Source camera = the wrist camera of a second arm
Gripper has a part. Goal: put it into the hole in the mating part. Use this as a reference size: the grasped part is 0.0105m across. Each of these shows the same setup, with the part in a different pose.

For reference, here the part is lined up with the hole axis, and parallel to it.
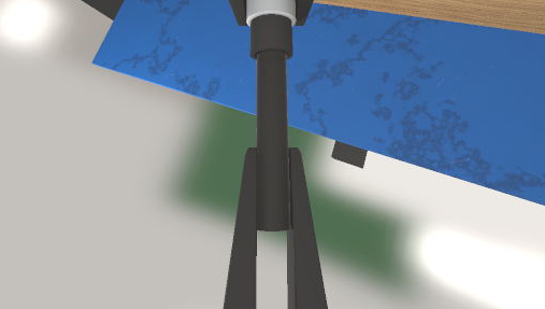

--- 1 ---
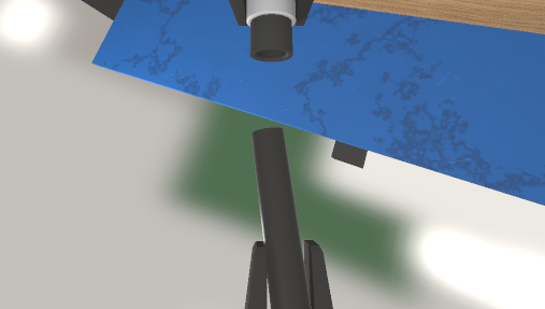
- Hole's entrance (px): [271, 55]

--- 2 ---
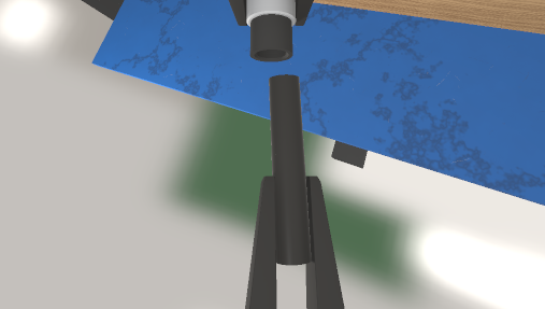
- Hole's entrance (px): [271, 55]

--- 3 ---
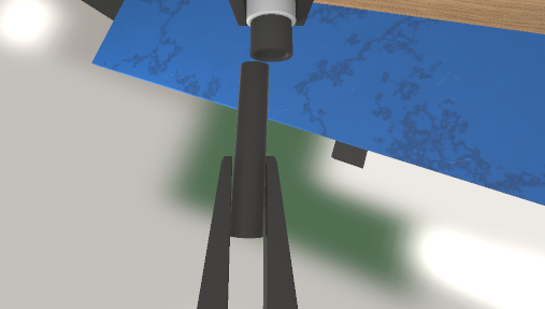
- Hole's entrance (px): [271, 55]

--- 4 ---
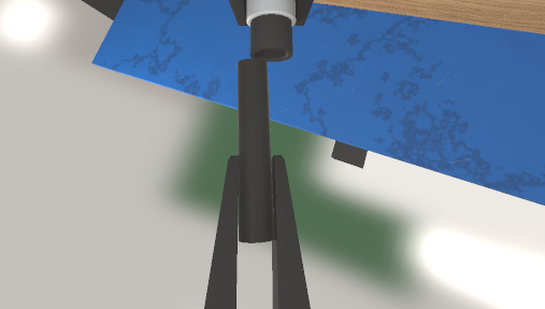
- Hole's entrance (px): [271, 55]

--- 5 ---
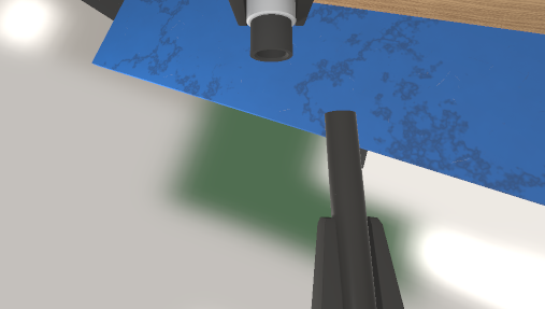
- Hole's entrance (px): [271, 55]
